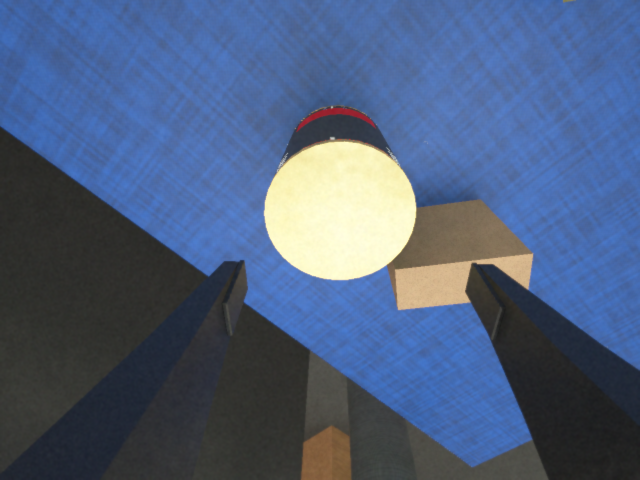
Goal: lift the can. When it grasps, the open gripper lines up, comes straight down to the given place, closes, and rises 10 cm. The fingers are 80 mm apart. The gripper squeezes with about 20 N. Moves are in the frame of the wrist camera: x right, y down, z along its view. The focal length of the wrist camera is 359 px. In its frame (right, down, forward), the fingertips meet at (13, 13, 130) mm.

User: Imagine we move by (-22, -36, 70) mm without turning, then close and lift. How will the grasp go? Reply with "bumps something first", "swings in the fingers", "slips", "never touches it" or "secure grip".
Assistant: bumps something first

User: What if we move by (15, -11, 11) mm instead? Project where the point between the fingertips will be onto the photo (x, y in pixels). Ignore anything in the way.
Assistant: (391, 244)

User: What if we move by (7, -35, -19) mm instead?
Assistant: (386, 169)
